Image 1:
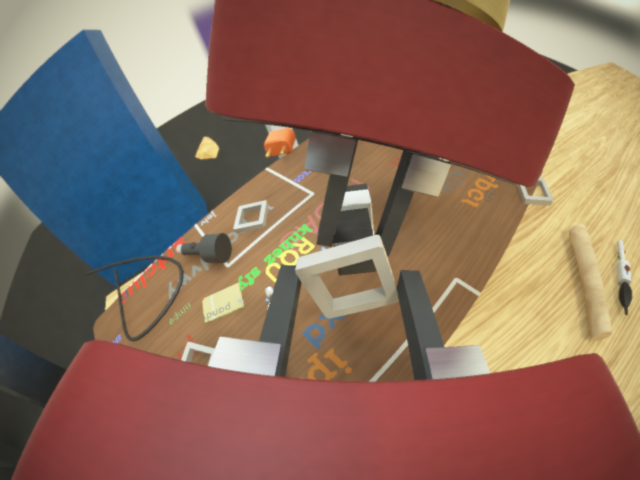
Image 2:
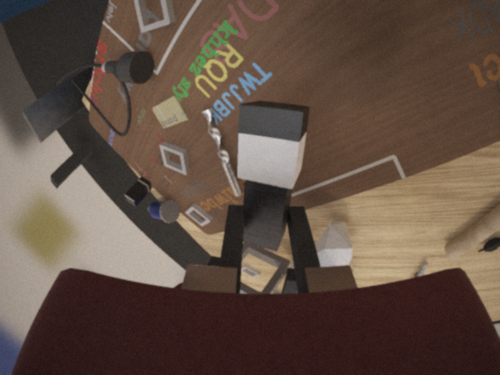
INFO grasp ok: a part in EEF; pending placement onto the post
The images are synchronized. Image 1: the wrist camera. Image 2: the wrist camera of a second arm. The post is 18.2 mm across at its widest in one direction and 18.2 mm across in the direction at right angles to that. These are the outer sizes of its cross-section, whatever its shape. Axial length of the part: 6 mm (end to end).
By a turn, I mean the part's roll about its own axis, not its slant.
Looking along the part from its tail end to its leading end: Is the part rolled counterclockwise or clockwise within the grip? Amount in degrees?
23° counterclockwise
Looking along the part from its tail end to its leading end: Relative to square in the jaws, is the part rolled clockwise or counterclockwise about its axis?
counterclockwise
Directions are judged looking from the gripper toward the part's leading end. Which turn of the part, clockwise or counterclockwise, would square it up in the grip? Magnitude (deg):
23° clockwise
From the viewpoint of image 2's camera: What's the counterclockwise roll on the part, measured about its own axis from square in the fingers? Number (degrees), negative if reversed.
-23
